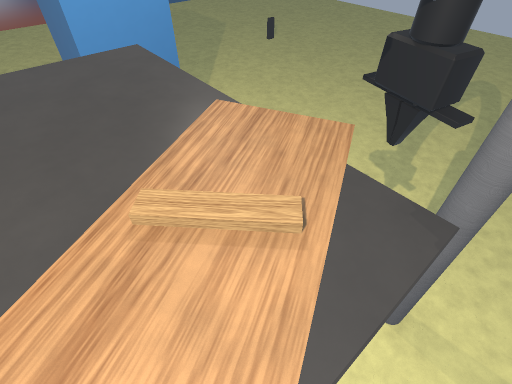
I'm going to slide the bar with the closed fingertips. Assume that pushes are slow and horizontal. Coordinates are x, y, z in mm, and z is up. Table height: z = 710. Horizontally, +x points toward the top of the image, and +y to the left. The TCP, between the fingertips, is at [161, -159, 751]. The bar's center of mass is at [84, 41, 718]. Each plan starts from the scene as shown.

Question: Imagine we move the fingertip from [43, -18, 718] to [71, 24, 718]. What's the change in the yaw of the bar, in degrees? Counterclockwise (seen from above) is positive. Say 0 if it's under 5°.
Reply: 11

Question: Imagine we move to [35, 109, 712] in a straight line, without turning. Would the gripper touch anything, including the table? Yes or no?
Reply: Yes

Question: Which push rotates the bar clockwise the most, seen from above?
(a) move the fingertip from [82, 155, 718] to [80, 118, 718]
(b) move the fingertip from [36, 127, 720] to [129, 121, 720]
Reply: (b)

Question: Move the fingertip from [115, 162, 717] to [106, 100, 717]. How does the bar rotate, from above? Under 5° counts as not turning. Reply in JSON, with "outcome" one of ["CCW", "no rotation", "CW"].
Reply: {"outcome": "no rotation"}

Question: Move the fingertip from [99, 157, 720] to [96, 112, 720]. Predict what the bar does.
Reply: It slides along with almost no turn.

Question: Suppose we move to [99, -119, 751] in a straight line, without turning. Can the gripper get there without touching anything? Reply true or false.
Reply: true

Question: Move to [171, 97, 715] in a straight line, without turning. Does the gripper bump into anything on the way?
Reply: No.

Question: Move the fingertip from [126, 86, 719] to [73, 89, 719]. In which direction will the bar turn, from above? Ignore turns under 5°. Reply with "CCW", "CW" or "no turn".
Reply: CCW

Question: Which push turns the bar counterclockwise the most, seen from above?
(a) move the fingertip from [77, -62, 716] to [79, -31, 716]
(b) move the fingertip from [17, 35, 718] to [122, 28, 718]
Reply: (b)
